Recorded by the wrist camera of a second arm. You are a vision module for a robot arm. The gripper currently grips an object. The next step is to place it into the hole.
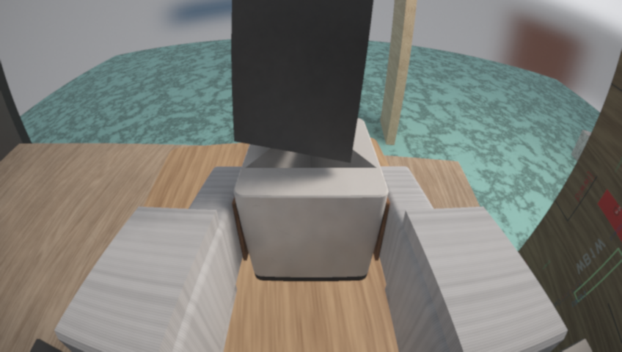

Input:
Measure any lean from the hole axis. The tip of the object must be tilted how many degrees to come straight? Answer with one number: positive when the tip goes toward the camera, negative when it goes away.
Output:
-4°
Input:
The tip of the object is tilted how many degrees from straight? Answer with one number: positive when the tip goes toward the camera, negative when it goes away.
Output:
+4°
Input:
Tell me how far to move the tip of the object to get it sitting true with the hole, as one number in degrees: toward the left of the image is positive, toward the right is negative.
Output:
-4°
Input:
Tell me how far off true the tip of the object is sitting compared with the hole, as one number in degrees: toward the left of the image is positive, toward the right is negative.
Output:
4°
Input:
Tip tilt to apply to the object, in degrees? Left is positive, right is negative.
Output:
-4°
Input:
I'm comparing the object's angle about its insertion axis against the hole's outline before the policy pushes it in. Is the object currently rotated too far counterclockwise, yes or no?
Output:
No.
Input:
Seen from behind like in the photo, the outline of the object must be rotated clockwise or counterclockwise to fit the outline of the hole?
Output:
counterclockwise
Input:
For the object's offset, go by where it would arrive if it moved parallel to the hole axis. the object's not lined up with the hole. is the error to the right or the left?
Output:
to the left
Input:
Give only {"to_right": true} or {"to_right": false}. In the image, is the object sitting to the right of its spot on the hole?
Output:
{"to_right": false}
